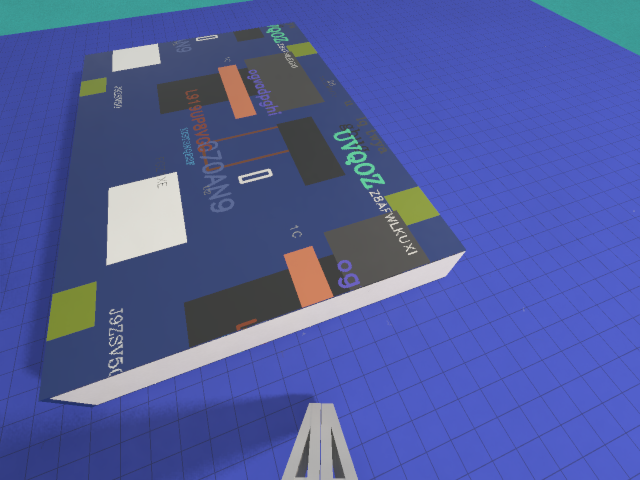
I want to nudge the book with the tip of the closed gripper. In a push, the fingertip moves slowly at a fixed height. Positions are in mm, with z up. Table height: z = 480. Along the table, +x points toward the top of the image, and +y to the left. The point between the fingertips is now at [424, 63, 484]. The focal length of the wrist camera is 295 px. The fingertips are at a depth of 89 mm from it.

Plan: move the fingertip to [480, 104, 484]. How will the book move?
It slides, and turns clockwise by about 10° (seen from above).
